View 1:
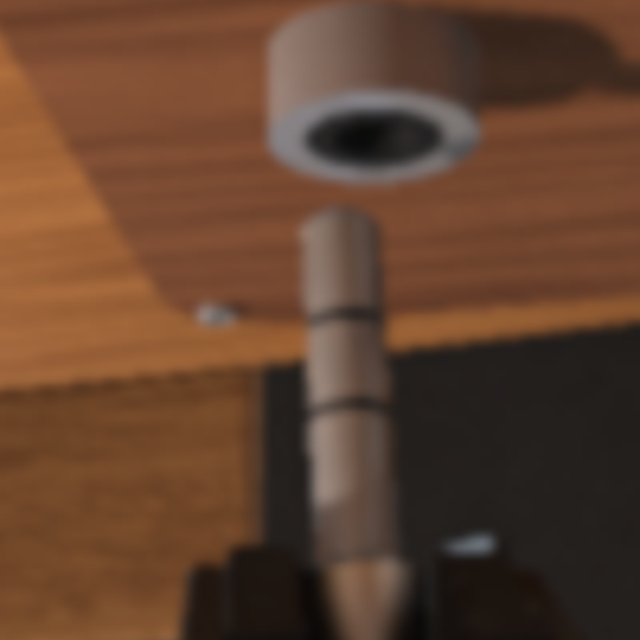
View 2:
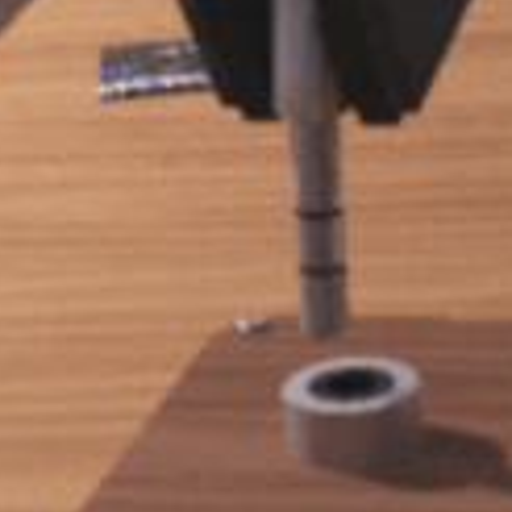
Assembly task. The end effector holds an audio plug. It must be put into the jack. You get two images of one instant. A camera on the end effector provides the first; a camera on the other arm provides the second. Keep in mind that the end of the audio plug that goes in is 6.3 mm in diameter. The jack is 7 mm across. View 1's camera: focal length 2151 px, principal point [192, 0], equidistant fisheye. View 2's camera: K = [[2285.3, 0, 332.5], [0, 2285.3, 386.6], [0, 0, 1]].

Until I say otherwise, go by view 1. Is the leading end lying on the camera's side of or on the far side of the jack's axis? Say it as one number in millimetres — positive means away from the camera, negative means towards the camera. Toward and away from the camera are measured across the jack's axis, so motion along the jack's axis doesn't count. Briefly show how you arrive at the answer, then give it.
View 1: leading end at [340, 218], jack at [374, 138]
View 2: leading end at [325, 332], jack at [351, 384]
Let g be the gap along the axis, d the offset away from view 1's camera, and s the offset to the right in view 1
s ≈ -2.9 mm
In view 1 it looks 6.4 mm out along the axis: 0.9 g + 0.43 d = 6.4
In view 2 it looks 6.9 mm out along the axis: 0.92 g - 0.36 d - 0.15 s = 6.9
Solving: g = 7.1 mm, d = 0.1 mm
Answer: 0.1
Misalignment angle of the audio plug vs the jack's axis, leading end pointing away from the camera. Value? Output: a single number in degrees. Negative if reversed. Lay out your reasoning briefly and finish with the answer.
If it were straight, the audio plug would be seen about 67° from end-on
It's seen about 67° from end-on
Its back end leans 67 - 67 = 0°
Answer: 0
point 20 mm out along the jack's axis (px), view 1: [379, 367]
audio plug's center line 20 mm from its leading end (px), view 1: [352, 453]
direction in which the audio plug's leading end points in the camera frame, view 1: [-0.02, -0.87, 0.49]
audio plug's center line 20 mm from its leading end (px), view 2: [317, 184]
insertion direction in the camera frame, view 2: [0.08, 0.91, 0.40]
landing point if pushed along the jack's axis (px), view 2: [329, 383]
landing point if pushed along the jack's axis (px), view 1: [339, 140]
